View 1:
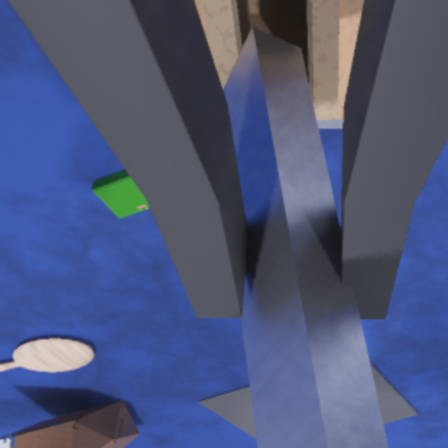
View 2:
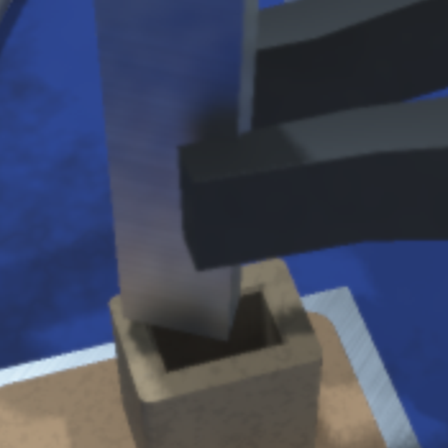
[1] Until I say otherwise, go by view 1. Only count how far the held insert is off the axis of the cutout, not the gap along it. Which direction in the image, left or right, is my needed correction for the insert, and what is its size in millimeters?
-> Right, 4 mm

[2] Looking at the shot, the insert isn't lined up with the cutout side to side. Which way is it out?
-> Left

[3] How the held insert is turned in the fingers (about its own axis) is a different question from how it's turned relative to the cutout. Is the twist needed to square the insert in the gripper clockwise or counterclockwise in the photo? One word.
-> counterclockwise

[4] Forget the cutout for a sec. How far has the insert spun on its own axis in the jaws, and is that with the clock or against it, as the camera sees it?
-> 30.2 degrees with the clock

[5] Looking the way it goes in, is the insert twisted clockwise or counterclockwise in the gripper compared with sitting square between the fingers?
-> It's twisted clockwise in the gripper.

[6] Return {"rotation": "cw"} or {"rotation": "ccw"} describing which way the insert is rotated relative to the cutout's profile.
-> {"rotation": "cw"}

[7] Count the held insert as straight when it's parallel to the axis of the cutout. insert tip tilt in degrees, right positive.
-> -7.4

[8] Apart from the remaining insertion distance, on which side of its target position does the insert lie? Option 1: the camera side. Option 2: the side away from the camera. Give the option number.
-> 2

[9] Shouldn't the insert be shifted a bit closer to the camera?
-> Yes

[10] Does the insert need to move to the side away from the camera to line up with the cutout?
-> No
